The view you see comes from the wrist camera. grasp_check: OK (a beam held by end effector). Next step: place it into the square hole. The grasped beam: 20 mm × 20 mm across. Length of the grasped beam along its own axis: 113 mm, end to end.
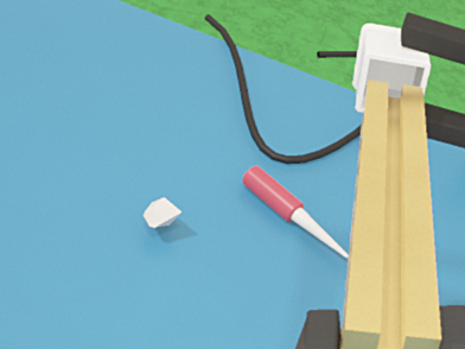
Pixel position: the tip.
(391, 107)
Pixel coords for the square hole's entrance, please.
(392, 88)
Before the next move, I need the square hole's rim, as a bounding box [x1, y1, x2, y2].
[360, 58, 425, 116]
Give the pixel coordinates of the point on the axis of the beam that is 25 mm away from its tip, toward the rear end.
(390, 144)
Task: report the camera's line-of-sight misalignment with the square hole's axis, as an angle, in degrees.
26
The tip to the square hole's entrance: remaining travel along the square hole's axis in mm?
7.6 mm
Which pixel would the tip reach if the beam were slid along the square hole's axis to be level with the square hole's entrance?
(390, 98)
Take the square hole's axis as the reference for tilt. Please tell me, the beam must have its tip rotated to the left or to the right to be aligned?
To the left.
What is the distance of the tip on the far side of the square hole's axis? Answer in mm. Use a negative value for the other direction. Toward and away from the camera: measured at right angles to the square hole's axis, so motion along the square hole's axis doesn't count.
+4.2
